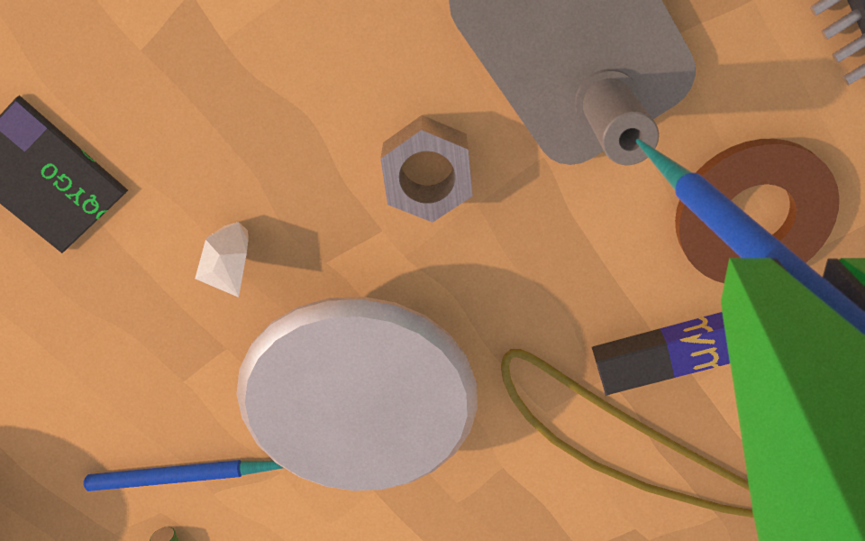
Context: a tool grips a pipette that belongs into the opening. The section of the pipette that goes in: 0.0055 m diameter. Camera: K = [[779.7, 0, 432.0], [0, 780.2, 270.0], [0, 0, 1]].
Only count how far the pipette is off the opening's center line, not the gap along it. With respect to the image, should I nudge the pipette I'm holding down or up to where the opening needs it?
down
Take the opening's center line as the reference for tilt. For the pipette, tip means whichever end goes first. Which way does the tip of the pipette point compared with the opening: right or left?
Left
